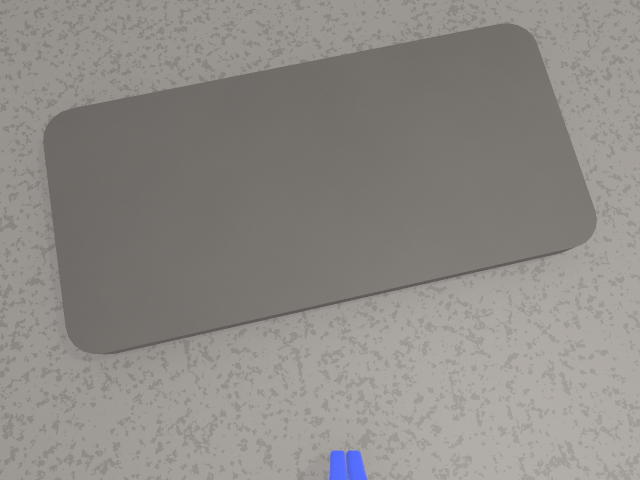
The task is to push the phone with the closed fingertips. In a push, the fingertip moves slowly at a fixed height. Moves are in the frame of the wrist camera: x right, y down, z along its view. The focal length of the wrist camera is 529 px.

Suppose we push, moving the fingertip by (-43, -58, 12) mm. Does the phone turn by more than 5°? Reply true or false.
true
